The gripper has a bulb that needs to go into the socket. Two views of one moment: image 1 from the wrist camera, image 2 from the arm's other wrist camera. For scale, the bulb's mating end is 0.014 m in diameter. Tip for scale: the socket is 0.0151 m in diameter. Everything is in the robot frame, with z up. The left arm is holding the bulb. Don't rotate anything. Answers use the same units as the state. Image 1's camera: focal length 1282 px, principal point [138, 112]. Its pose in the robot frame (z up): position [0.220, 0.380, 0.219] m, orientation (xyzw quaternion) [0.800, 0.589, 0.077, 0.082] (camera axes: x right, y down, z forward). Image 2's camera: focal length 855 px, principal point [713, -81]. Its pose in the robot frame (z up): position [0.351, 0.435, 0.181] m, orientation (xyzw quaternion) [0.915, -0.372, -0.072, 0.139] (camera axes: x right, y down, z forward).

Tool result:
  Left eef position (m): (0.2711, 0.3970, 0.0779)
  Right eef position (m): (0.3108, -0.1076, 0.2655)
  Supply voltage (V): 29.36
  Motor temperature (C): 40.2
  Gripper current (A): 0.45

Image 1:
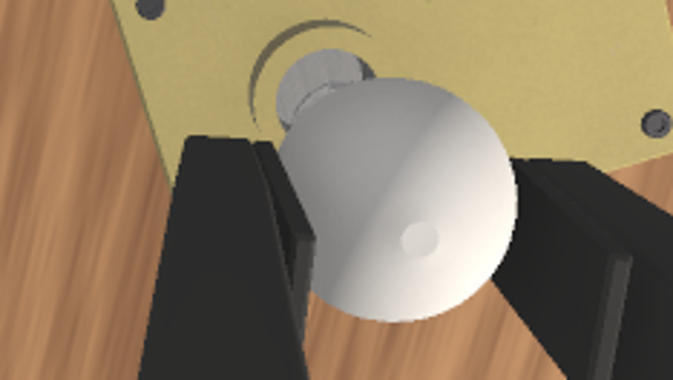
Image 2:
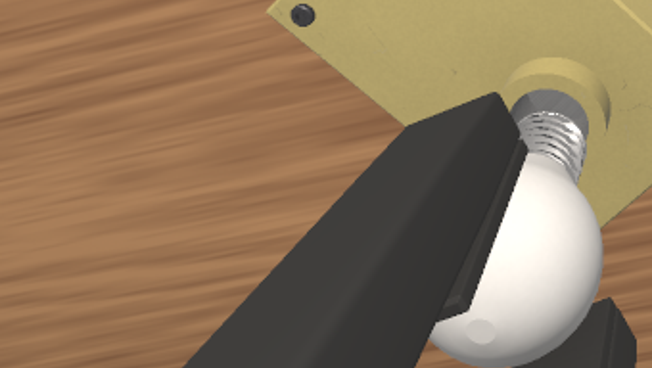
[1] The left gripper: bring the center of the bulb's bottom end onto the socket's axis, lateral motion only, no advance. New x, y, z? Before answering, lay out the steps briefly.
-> Now at (0.2711, 0.3970, 0.0779)
Move by (-0.0020, 0.0005, 0.0000)
x: 0.2711 - 0.0020 = 0.2691
y: 0.3970 + 0.0005 = 0.3975
z: 0.0779 + 0.0000 = 0.0779
Answer: (0.2691, 0.3975, 0.0779)
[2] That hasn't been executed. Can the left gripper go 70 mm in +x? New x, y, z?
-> (0.3411, 0.3970, 0.0779)
